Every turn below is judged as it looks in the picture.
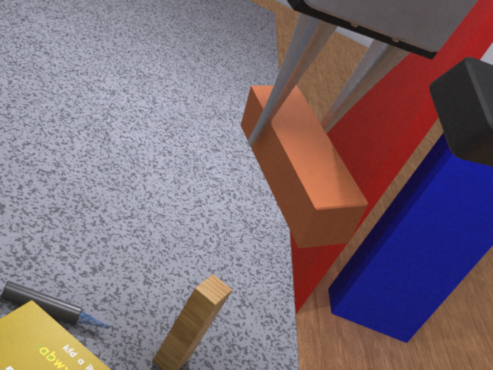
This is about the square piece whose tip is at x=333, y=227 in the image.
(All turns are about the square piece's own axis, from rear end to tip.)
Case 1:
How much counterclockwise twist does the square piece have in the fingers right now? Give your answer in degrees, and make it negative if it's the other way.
17
